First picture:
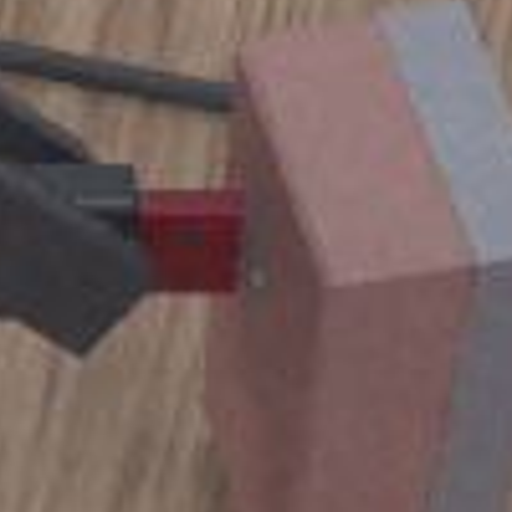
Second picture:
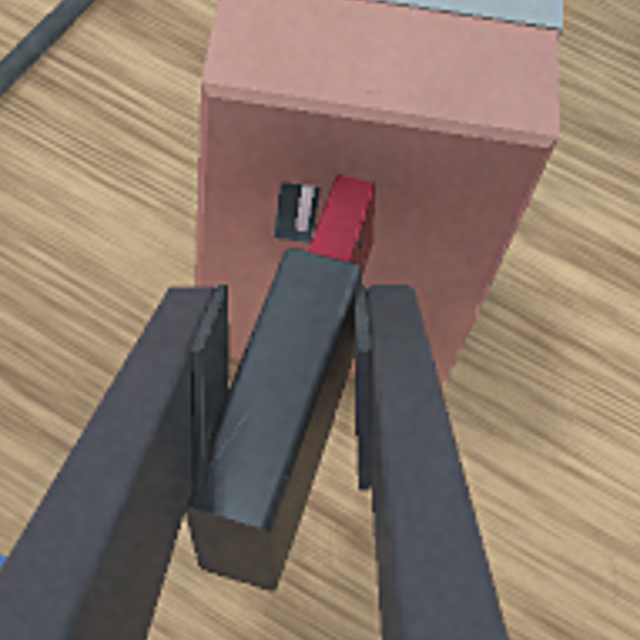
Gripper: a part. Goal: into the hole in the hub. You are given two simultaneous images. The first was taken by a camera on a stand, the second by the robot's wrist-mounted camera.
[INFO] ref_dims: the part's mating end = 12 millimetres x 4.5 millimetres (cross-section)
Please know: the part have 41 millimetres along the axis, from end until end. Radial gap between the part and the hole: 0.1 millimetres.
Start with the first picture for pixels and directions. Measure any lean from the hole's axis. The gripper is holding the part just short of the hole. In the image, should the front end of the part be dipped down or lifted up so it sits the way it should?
up
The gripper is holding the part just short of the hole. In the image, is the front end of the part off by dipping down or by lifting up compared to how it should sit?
down
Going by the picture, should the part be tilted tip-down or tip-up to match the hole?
tip-up
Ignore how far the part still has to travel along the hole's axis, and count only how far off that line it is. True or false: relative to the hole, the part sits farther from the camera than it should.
False
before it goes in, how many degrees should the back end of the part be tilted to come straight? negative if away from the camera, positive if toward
+6.9°
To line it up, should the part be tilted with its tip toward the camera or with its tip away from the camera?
Tilt it 6.9° with its tip away from the camera.
